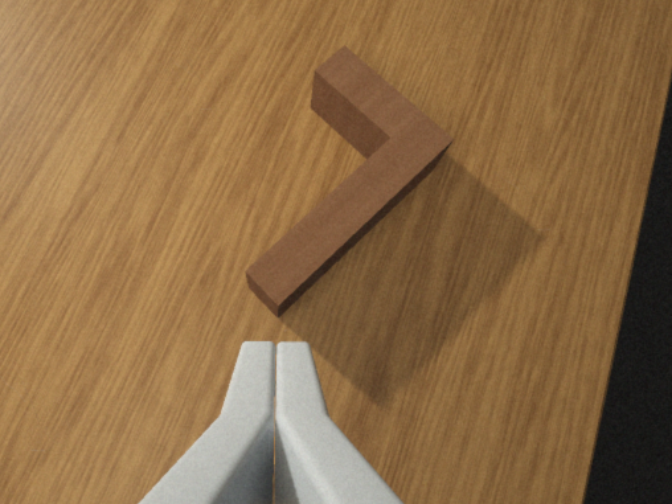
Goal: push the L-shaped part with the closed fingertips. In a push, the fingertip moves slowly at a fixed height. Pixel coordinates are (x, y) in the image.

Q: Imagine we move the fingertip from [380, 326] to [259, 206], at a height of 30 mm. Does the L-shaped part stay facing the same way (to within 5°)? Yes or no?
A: No
